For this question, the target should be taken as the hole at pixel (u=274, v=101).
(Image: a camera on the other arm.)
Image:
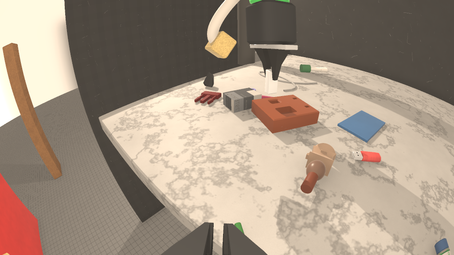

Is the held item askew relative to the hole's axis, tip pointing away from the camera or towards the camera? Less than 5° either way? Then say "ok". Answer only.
ok
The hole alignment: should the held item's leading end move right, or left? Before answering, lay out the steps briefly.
Tip at (270, 92), hole at (274, 101)
Gap along the axis ≈ 17.7 mm
Pushed straight in, it lands at (269, 103)
Its miss has a component of 4.6 px left
Scale that way ≈ 0.64 px/mm
Offset = 4.6 / 0.64 = 7.2 mm
=> right
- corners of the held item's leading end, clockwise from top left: (265, 91), (272, 90), (276, 93), (268, 94)
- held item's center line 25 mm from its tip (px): (271, 76)
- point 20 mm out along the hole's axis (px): (275, 89)
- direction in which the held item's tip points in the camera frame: [0.02, 0.87, 0.50]
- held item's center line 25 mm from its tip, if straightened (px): (271, 76)
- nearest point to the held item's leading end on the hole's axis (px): (275, 90)
